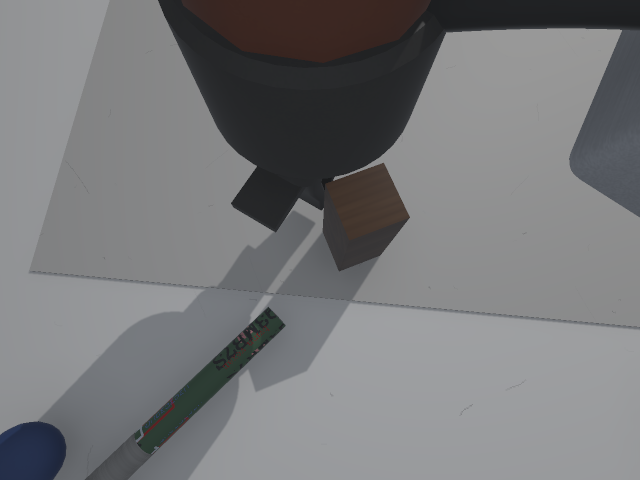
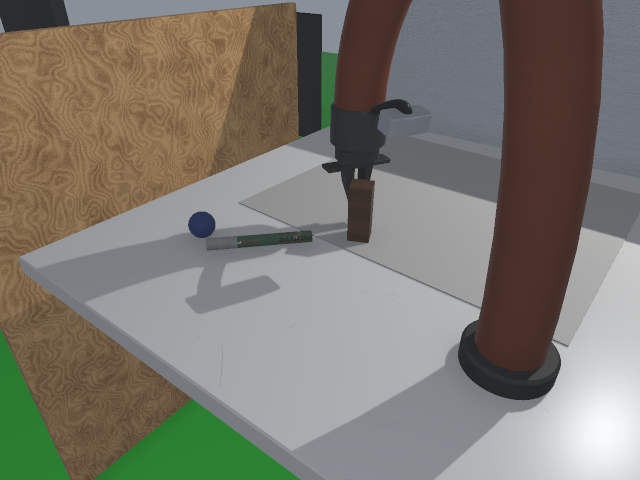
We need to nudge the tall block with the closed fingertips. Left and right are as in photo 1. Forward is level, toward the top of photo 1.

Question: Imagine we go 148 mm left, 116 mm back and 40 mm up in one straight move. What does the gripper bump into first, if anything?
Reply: Nothing
